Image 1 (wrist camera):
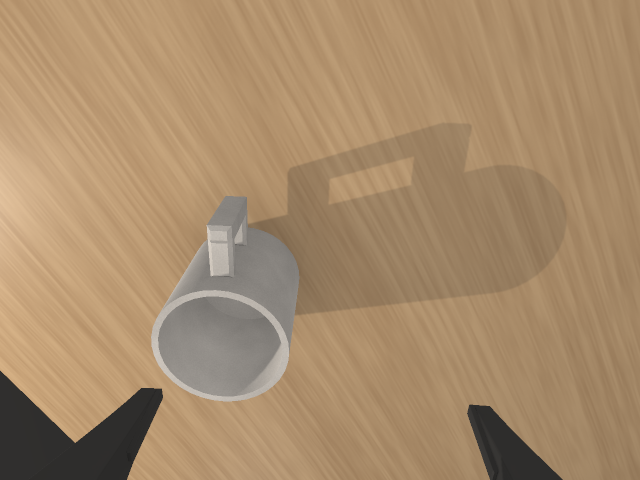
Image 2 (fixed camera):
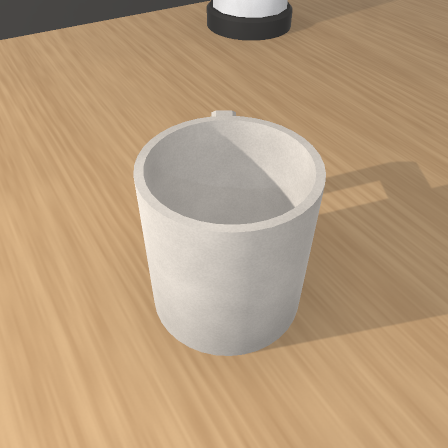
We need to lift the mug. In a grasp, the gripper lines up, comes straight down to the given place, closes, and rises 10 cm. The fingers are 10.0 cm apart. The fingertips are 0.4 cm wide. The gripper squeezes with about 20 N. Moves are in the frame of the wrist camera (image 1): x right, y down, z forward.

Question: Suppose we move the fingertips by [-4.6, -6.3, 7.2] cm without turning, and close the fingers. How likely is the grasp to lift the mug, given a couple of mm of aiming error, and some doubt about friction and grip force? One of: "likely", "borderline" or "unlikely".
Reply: borderline

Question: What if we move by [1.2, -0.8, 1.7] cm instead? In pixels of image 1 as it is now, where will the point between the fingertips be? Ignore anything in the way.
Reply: [349, 361]

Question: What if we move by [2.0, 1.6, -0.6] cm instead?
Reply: [377, 458]

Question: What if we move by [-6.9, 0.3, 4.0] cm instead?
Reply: [150, 372]

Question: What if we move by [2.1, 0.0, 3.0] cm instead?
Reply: [368, 373]
